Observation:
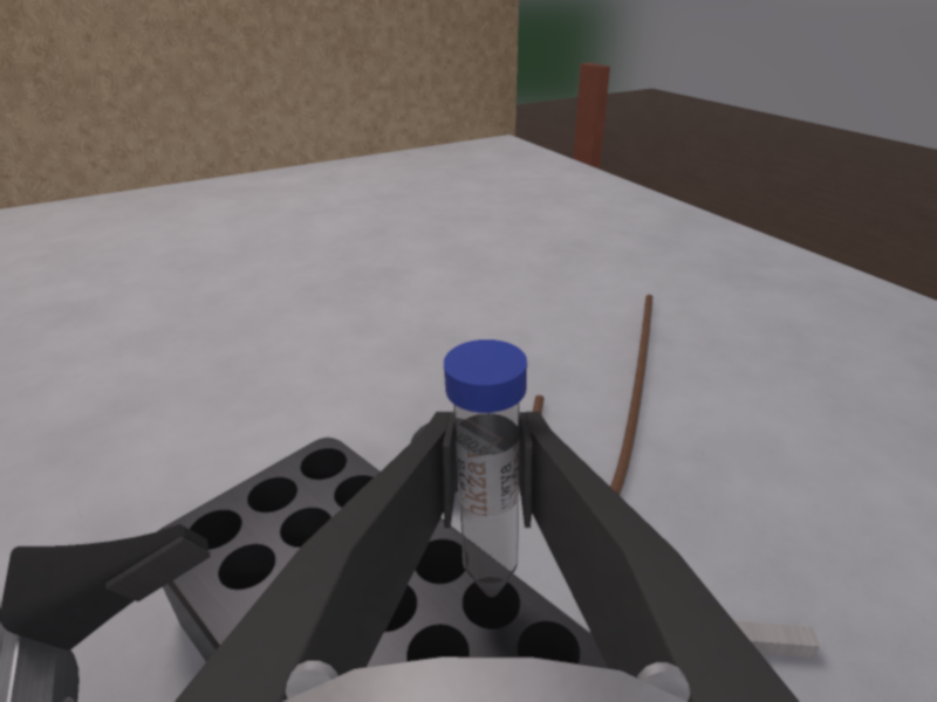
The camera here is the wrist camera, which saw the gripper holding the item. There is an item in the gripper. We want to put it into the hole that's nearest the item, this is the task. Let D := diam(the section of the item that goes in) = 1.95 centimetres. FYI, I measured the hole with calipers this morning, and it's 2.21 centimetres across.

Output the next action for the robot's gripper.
It's lined up and straight, so push it straight in.

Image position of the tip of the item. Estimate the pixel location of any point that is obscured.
(491, 591)

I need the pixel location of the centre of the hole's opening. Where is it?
(491, 602)

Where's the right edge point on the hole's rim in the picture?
(520, 602)

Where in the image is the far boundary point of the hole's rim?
(491, 577)

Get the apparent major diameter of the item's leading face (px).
13 px

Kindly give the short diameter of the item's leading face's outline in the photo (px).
11 px

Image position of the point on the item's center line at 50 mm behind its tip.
(488, 493)

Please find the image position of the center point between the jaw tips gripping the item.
(487, 447)

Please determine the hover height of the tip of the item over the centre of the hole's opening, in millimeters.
6.7 mm

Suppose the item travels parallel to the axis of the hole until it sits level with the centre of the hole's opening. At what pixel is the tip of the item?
(491, 602)

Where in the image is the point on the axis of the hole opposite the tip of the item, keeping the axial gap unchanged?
(491, 591)

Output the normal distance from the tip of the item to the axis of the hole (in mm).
0.1 mm
